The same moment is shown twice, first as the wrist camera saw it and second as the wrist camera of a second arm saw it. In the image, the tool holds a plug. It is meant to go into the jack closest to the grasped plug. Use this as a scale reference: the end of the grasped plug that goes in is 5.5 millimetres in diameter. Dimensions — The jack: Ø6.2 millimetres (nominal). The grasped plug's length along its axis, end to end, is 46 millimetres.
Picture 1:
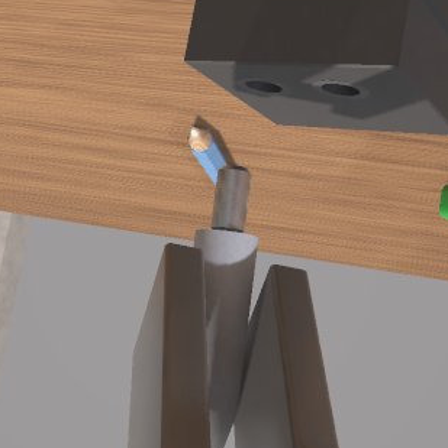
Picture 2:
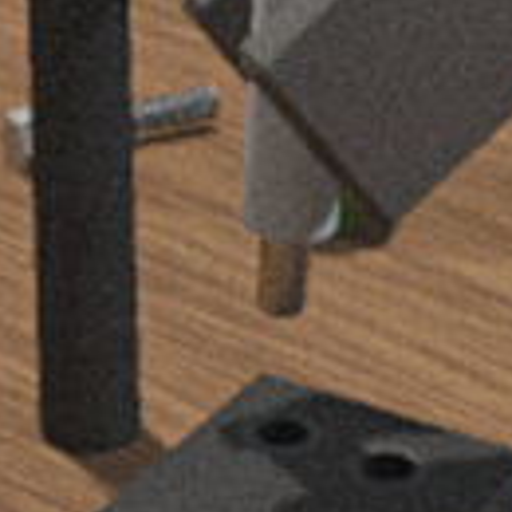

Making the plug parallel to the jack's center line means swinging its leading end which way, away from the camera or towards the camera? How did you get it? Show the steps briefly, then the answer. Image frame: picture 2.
Leading end at (280, 310)
10 mm back along its center line: (287, 228)
If it were straight, that would be at (283, 225)
The difference has a component of 1.9 px towards the camera
At about 4.15 px/mm, that's 1.9 / 4.15 = 0.5 mm
Its tail end leans asin(0.5 / 10) = 3° that way, so its leading end points away from the camera
Answer: towards
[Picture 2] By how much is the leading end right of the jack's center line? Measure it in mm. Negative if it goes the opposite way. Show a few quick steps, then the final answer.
Leading end at (280, 310), jack at (281, 432)
Gap along the axis ≈ 14.1 mm
Pushed straight in, it lands at (276, 422)
Its miss has a component of 5.2 px left
Scale that way ≈ 8.88 px/mm
Offset = 5.2 / 8.88 = 0.6 mm
Answer: -0.6
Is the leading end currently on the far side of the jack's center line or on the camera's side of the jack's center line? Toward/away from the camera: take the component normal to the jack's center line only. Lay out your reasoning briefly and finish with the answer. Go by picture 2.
Picture 2: leading end at (280, 310), jack at (281, 432)
Picture 1: leading end at (235, 167), jack at (264, 86)
Let g be the gap along the axis, d the offset away from picture 2's camera, and s the offset to the right in picture 2
s ≈ -0.6 mm
In picture 2 it looks 13.2 mm out along the axis: 0.86 g + 0.52 d = 13.2
In picture 1 it looks -2.1 mm across the axis (right is positive): -0.83 d + 0.56 s = -2.1
Solving: g = 14.1 mm, d = 2.1 mm
Answer: far side
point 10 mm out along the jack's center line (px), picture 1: (252, 145)
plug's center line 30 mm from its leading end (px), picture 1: (212, 352)
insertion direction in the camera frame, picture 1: [0.18, -0.98, 0.08]
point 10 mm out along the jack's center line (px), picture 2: (284, 354)
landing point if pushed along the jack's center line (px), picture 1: (251, 83)
